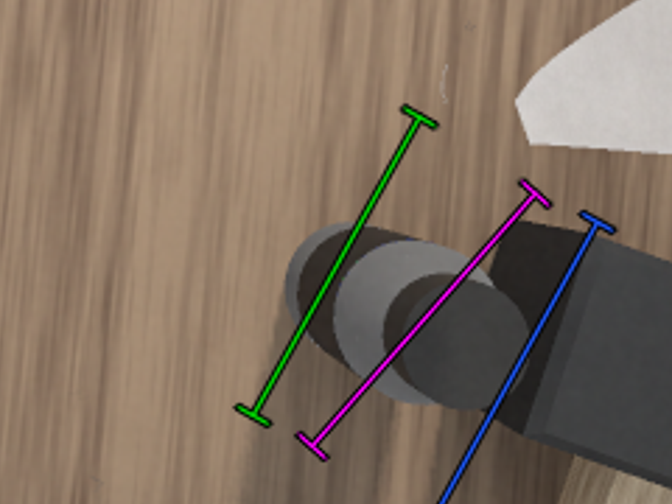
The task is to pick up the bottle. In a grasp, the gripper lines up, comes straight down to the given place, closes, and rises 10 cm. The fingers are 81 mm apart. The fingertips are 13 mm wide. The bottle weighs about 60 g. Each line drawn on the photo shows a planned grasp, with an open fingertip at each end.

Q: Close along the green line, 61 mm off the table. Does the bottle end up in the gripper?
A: No
